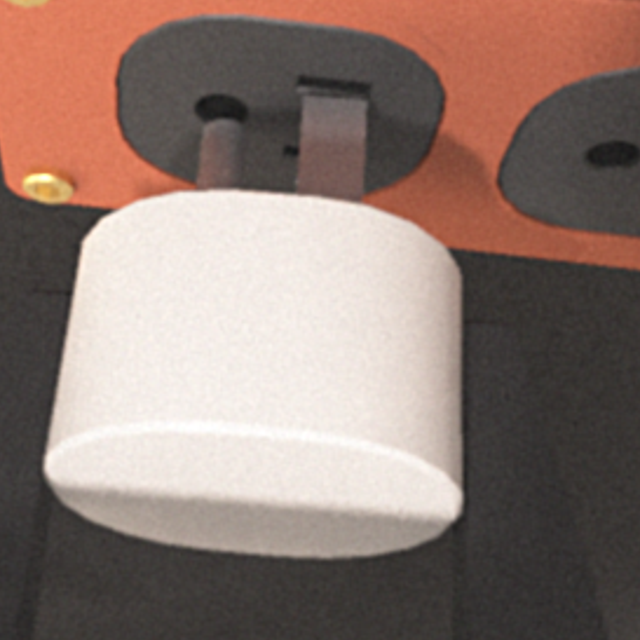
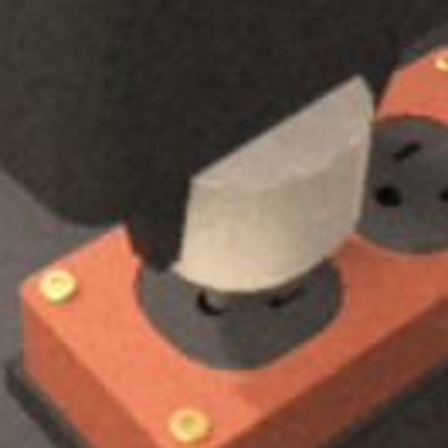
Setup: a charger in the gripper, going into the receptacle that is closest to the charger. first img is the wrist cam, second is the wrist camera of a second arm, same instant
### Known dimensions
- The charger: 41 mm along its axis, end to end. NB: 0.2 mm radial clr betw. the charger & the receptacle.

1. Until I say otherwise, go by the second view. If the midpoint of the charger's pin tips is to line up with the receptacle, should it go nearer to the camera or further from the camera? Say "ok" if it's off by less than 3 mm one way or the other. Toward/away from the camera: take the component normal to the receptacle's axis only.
ok
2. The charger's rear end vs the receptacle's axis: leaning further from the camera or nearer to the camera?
Further
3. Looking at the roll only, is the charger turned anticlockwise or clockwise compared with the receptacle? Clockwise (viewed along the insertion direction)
Anticlockwise
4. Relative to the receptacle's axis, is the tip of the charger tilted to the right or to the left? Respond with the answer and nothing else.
Right
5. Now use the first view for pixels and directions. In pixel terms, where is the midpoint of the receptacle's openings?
(276, 117)
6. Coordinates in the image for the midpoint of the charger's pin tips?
(281, 133)
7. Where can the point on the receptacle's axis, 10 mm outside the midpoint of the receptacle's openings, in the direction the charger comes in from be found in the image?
(269, 197)
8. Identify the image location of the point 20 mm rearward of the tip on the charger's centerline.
(267, 298)
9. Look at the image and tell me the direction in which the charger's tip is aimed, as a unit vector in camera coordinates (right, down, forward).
[0.09, -0.86, 0.50]
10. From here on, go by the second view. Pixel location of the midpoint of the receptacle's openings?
(239, 286)
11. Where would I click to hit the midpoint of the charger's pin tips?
(245, 282)
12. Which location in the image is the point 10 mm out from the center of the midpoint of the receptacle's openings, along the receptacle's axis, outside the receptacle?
(243, 249)
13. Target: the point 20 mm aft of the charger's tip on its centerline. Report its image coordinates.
(251, 201)
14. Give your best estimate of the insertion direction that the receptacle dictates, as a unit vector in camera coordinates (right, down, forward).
[-0.07, 0.68, 0.73]
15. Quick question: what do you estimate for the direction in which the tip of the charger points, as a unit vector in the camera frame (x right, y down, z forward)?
[-0.04, 0.70, 0.71]
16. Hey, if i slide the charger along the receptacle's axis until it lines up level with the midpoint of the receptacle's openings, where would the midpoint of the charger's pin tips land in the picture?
(245, 287)
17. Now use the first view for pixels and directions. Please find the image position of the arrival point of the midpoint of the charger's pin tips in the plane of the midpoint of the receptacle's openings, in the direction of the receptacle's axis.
(282, 122)
